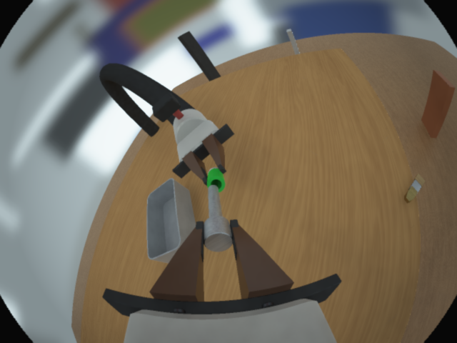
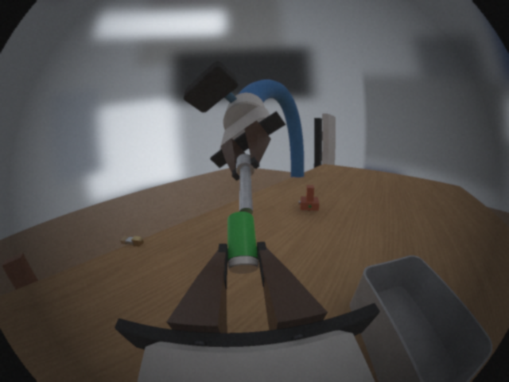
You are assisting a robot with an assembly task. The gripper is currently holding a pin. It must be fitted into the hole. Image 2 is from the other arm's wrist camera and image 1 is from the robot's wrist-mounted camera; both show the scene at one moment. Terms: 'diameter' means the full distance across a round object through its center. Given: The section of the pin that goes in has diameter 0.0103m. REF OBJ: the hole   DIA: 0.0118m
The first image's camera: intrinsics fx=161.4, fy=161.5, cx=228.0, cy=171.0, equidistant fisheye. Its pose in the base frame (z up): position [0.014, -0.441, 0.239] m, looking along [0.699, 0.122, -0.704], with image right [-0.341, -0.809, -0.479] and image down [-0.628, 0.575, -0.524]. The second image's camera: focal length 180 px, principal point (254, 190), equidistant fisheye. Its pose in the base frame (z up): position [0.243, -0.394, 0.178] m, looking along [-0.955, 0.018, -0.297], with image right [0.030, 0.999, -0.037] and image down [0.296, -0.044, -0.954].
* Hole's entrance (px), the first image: (216, 184)
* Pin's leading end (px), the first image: (213, 189)
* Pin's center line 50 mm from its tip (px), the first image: (216, 220)
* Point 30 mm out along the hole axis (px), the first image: (217, 196)
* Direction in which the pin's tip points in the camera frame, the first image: [-0.13, -0.36, 0.92]
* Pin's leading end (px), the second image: (246, 212)
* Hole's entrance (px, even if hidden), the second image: (240, 219)
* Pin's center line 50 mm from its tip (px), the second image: (245, 173)
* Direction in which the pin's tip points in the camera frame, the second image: [0.05, 0.65, -0.76]
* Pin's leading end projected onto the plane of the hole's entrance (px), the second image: (246, 219)
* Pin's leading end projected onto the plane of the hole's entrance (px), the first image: (213, 187)
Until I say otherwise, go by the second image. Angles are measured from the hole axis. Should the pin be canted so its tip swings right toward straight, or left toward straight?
Right
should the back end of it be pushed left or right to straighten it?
left
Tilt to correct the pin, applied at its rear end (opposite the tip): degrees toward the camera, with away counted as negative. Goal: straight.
6°
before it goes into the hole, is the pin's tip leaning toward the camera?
yes
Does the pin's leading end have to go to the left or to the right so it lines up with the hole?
Left
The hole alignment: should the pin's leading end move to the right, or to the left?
Left
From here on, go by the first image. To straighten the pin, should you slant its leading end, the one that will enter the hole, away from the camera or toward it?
away
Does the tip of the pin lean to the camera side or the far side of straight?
It leans to the camera side, by 6°.
